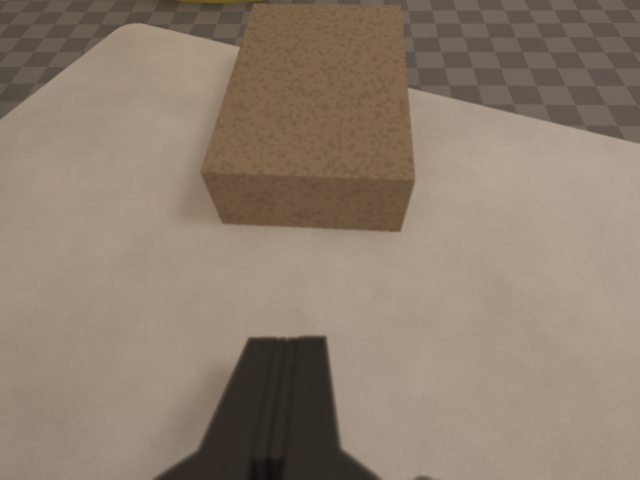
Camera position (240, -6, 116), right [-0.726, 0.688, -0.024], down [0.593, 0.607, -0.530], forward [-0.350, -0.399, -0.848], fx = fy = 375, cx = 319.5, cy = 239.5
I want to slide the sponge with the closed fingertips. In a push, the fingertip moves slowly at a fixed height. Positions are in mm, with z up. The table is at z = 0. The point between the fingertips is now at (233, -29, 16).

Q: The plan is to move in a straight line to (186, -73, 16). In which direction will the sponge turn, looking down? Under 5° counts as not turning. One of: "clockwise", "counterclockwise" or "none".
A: none

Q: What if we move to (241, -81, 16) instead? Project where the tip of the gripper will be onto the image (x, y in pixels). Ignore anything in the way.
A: (156, 264)

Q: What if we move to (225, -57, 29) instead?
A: (237, 260)

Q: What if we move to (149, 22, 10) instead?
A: (616, 304)
